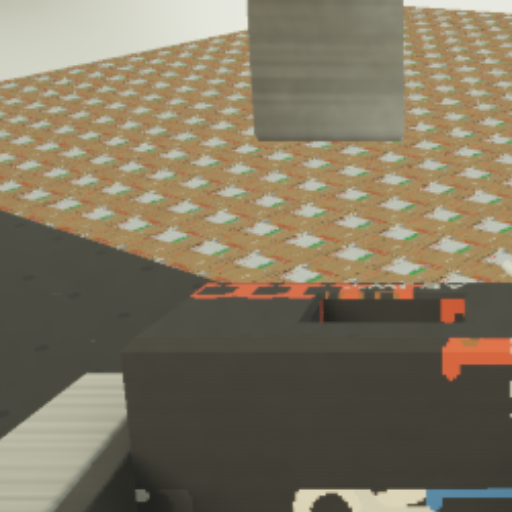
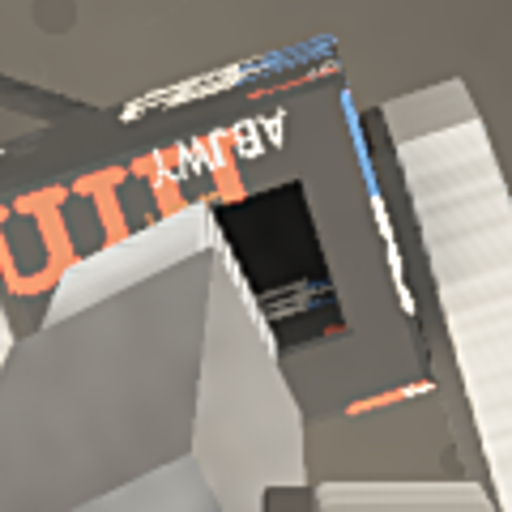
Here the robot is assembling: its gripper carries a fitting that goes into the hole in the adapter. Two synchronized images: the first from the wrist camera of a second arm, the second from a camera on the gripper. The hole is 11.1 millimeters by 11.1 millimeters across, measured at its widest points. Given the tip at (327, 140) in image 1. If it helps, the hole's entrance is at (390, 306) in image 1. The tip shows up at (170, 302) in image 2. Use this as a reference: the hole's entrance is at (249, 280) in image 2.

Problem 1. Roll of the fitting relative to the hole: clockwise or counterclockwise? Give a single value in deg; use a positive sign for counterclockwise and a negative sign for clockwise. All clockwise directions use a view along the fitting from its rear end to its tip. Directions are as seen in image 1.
9
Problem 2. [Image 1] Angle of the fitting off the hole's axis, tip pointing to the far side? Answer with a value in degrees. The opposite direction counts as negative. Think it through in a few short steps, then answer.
If it were straight, the fitting would be seen about 89° from end-on
It's seen about 89° from end-on
Its rear end leans 89 - 89 = 0°
Answer: 0
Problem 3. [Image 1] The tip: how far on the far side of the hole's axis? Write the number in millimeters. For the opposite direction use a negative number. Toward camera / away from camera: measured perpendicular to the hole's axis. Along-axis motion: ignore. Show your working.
Image 1: tip at (327, 140), hole at (390, 306)
Image 2: tip at (170, 302), hole at (249, 280)
Let g be the gap along the axis, d the offset away from image 1's camera, and s the offset to the right in image 1
s ≈ -4.2 mm
In image 1 it looks 11.8 mm out along the axis: 0.98 g + 0.18 d + 0.01 s = 11.8
In image 2 it looks 1.5 mm out along the axis: 0.22 g - 0.89 d - 0.39 s = 1.5
Solving: g = 11.5 mm, d = 3.0 mm
Answer: 3.0
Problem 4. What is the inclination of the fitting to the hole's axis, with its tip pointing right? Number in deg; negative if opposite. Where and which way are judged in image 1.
0
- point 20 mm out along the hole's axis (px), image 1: (384, 5)
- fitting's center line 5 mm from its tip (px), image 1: (324, 64)
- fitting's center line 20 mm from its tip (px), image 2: (156, 383)
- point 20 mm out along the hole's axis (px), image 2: (247, 354)
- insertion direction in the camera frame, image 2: [-0.03, -0.41, 0.91]
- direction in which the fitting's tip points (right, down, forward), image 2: [-0.03, -0.40, 0.91]
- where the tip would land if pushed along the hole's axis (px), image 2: (177, 263)
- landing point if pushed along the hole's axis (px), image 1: (333, 300)
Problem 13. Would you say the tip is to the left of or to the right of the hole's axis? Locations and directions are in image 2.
left
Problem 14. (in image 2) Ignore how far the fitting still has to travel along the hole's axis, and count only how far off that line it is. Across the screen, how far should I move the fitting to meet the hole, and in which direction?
5.0 mm to the right
